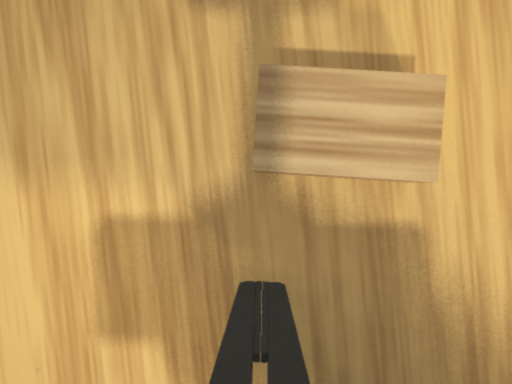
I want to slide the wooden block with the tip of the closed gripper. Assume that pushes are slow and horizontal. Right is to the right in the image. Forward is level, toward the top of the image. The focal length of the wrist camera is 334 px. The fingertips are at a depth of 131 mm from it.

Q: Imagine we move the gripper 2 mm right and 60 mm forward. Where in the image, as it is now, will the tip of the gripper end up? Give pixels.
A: (268, 131)

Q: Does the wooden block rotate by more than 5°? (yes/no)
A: yes
